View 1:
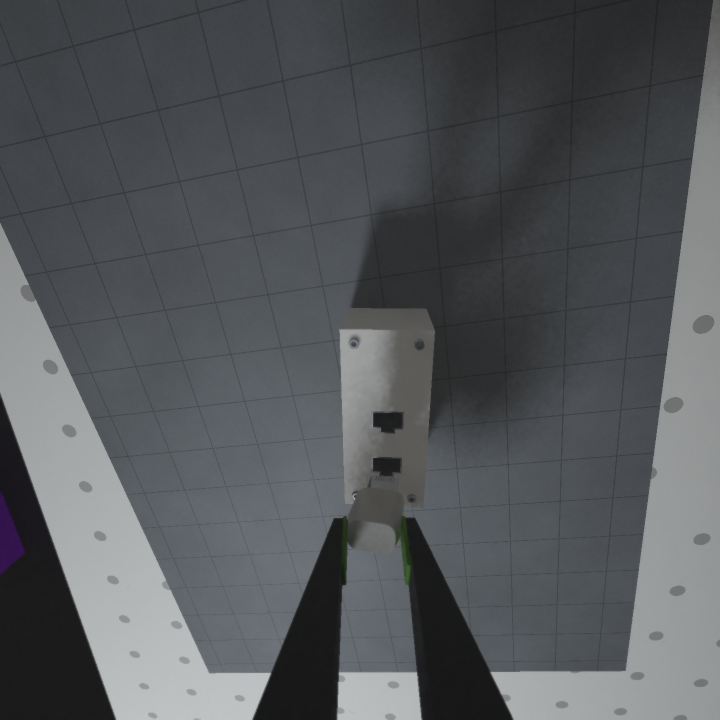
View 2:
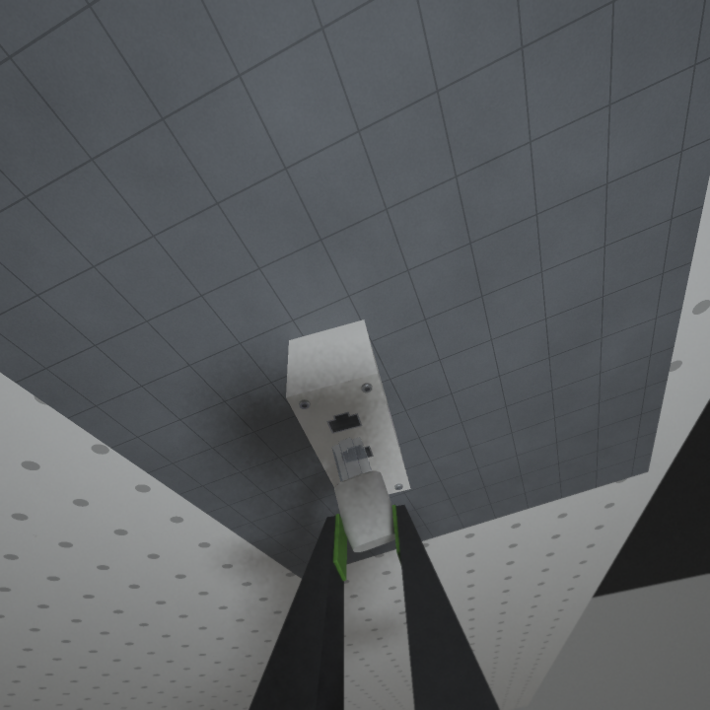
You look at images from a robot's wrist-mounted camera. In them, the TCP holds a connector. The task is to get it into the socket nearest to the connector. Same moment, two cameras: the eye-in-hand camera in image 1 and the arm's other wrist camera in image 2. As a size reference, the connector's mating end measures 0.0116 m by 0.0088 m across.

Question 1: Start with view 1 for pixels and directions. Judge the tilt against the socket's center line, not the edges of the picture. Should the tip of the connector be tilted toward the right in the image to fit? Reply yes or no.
no
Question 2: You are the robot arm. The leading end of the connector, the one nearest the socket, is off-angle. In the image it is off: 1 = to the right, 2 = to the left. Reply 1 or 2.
1
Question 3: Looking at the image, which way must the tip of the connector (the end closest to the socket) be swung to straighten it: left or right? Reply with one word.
left
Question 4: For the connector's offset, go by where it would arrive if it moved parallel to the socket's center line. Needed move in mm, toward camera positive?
1 mm
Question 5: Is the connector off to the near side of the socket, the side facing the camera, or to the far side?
far
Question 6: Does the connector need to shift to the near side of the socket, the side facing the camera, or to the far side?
near
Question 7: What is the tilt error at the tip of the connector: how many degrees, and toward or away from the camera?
13° away from the camera
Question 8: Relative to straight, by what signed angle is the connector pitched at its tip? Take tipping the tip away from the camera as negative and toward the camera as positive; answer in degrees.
-13°
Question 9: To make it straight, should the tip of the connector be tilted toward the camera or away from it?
The tip should be tilted 13° toward the camera.
